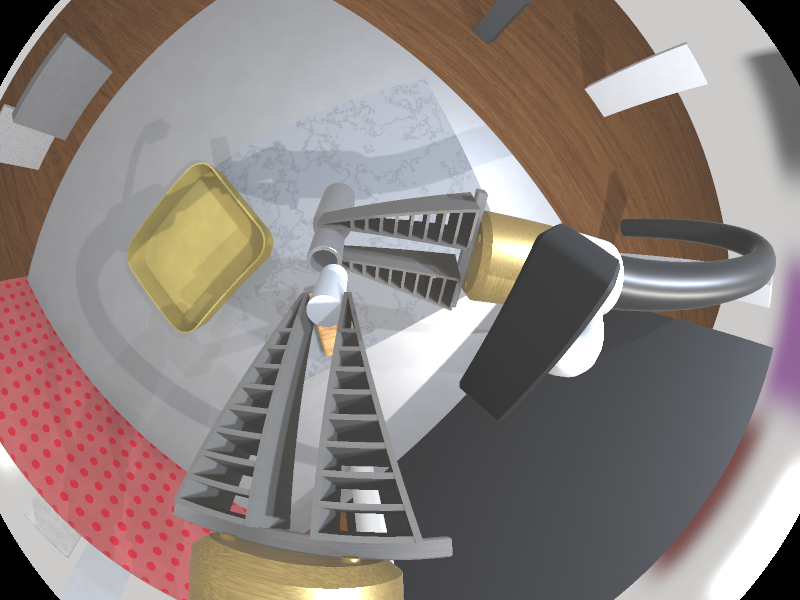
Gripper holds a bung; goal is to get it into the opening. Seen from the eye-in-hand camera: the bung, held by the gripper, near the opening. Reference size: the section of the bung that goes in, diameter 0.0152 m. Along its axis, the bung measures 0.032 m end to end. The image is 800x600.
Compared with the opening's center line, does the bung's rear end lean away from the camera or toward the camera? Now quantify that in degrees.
Toward, 9°
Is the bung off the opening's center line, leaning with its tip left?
No
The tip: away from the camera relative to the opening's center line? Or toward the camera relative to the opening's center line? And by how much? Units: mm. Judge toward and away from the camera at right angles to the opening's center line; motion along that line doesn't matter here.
Toward, 2 mm
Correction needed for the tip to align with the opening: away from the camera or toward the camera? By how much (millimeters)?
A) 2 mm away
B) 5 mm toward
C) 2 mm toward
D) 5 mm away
A
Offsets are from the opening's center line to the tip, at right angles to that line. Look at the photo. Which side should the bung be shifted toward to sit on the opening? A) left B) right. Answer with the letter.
A
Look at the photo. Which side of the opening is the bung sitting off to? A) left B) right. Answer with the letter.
B
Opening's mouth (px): (323, 262)
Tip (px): (333, 276)
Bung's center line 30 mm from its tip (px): (325, 309)
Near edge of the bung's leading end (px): (336, 264)
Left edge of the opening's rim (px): (310, 259)
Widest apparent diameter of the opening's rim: 28 px
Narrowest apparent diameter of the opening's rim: 23 px
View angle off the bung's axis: 28°
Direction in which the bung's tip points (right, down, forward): [-0.08, -0.53, 0.85]
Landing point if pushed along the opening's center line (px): (336, 260)
